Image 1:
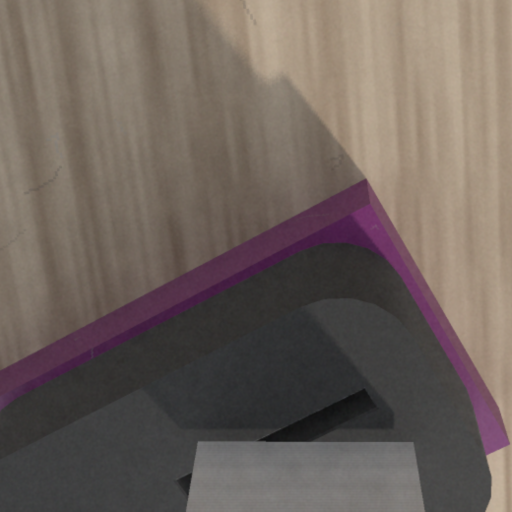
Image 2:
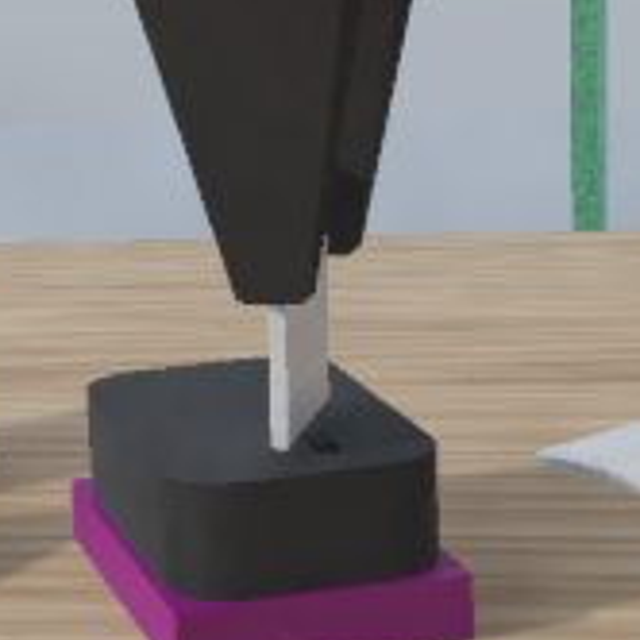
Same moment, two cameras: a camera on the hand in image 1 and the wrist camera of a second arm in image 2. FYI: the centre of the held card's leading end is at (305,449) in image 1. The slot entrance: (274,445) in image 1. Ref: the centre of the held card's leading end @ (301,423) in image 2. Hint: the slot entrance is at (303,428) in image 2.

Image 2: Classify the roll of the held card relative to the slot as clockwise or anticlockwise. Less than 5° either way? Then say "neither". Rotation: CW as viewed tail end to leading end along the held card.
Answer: clockwise
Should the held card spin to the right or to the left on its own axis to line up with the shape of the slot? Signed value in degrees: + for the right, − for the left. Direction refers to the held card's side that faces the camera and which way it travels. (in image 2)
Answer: 29.4
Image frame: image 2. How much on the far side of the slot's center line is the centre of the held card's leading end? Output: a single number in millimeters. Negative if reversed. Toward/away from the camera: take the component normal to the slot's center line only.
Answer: -3.5
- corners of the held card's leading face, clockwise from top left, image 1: (198,440), (413,441), (412,457), (198,457)
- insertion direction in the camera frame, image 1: [0.00, -0.37, 0.93]
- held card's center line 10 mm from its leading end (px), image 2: (299,347)
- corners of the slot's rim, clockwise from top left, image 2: (266,406), (286,404), (342,451), (321,453)
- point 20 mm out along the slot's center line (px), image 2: (297,275)
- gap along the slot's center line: 1.6 mm
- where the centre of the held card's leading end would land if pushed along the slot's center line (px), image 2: (301,435)
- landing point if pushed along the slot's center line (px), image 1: (305,441)
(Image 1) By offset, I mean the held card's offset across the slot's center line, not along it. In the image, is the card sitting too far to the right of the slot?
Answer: Yes
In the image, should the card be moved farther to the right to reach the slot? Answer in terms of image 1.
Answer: No
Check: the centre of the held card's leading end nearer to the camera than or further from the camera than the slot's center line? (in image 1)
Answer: nearer
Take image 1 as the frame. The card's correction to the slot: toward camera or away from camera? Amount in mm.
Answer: Away from camera, 0.6 mm.
